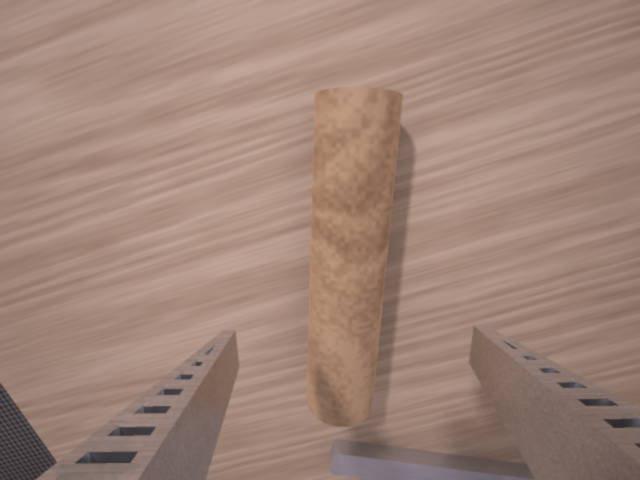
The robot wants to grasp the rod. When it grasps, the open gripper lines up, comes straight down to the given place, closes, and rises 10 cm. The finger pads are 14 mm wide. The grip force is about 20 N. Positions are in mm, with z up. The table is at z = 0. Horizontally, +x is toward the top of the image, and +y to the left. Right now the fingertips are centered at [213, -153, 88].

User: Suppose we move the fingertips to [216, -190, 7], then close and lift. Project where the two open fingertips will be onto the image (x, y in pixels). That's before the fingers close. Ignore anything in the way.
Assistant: [336, 259] and [469, 256]

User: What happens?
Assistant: A finger hits the rod on the way in.

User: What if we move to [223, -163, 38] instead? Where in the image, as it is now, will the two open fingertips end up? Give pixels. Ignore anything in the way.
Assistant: [283, 268] and [445, 265]

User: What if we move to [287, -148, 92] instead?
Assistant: [191, 111] and [495, 104]

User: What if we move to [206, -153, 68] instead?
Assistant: [251, 334] and [445, 330]

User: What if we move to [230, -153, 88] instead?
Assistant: [233, 305] and [477, 300]

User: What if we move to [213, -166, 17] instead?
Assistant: [291, 270] and [433, 268]

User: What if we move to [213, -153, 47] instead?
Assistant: [260, 294] and [429, 290]

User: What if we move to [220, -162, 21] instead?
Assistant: [284, 262] and [430, 259]

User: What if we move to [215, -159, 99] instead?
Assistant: [247, 366] and [508, 362]
